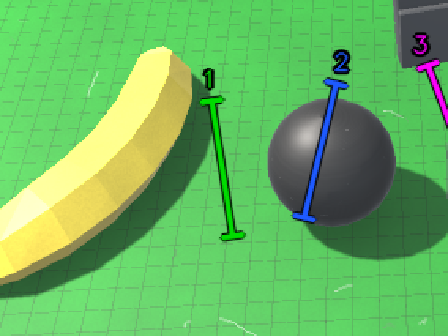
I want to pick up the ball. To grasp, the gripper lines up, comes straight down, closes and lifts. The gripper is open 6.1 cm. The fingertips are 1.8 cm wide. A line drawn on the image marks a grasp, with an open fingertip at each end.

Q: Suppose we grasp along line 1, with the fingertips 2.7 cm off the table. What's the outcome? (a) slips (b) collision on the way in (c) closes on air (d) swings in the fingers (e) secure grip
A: c
